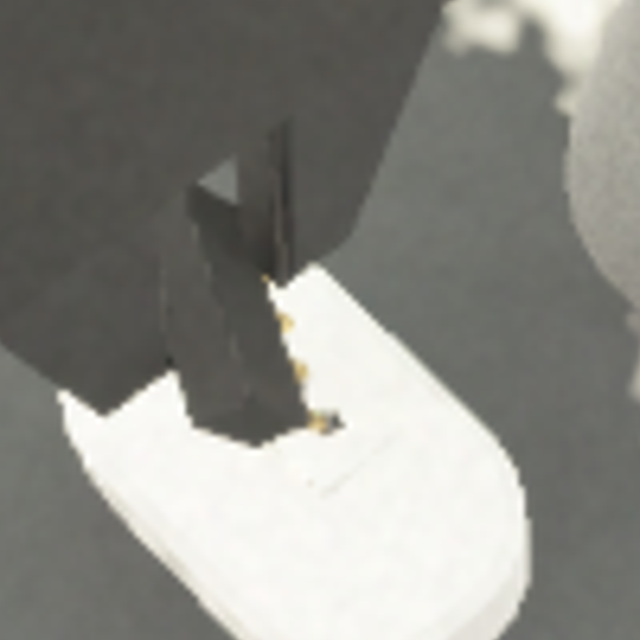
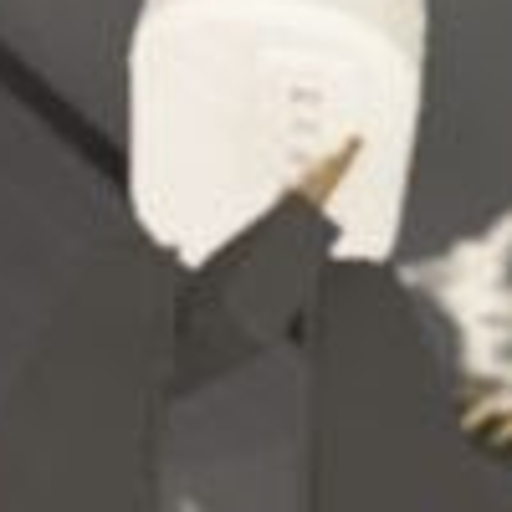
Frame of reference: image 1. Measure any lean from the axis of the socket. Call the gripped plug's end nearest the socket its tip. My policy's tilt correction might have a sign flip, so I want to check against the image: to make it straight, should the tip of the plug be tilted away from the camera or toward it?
The tip should be tilted toward the camera.
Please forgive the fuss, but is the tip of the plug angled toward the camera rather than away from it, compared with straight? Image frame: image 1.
No
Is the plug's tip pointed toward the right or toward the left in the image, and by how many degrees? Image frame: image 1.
Toward the right, 19°
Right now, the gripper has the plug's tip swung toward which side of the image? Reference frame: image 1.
Right
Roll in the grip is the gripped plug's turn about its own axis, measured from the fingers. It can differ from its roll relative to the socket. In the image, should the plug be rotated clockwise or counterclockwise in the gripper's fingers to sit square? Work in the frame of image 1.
counterclockwise
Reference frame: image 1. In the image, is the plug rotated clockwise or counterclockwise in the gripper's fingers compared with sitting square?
clockwise
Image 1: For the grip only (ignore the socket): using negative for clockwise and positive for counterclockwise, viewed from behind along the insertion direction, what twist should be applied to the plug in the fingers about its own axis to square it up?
26°
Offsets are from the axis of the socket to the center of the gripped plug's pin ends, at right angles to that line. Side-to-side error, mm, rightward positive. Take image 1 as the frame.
2.3 mm
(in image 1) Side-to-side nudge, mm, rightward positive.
-2.3 mm
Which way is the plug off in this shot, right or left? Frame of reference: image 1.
It's off to the right.
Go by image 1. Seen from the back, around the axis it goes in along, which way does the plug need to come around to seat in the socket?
Counterclockwise
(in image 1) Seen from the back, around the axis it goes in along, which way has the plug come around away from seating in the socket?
Clockwise
